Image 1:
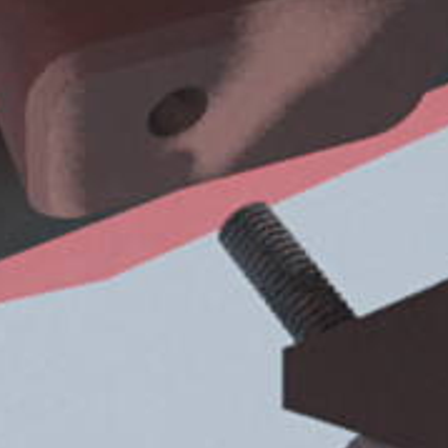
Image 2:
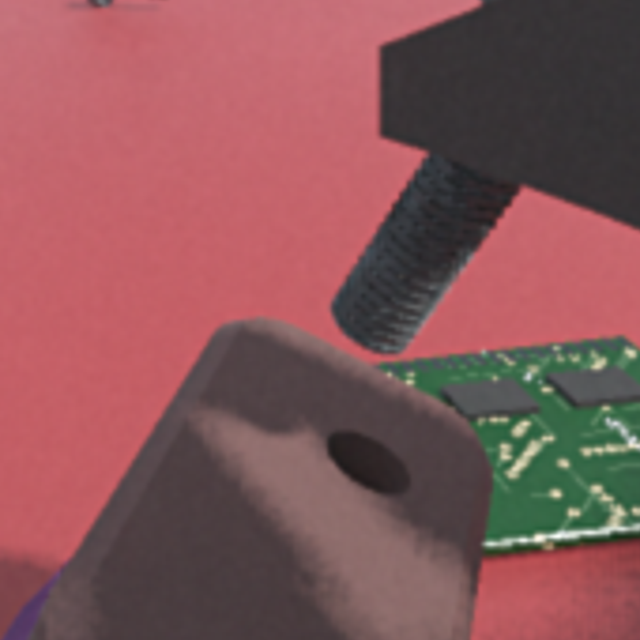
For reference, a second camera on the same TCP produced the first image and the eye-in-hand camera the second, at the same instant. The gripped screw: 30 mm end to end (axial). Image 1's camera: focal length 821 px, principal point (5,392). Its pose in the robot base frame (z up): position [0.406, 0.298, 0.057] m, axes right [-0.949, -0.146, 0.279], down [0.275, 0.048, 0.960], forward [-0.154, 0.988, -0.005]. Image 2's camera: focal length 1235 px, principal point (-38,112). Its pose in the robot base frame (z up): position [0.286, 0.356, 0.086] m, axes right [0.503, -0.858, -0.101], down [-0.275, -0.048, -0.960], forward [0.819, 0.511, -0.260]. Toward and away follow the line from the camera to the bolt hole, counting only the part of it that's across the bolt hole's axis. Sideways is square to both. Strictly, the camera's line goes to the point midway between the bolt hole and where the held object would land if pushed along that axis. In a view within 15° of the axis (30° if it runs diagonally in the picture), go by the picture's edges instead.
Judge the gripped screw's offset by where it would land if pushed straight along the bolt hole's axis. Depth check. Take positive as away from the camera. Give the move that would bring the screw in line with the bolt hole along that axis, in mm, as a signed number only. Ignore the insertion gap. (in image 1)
-5.5

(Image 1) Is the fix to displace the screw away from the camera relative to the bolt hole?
No

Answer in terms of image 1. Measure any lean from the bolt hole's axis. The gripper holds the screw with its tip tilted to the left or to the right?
The tip is tilted to the left.

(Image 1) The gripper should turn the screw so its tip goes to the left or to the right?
So the tip goes to the right.

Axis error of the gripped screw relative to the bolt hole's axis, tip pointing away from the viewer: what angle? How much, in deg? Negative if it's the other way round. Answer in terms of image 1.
0

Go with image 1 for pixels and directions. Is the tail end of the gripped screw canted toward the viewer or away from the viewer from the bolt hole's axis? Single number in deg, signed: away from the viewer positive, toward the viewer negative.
0
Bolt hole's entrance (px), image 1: (177,112)
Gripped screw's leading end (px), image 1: (242,222)
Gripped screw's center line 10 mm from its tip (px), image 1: (299,295)
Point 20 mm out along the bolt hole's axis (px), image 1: (261,270)
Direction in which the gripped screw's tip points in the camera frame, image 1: [-0.40, -0.78, 0.48]
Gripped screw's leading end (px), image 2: (367,325)
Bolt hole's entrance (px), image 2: (368,462)
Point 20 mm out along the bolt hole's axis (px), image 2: (496,241)
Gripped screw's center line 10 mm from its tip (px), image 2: (440,218)
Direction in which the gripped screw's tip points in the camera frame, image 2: [-0.29, 0.78, 0.55]
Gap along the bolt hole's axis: 11.5 mm
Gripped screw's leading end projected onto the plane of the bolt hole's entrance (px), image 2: (300,449)
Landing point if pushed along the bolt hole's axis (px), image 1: (197,138)
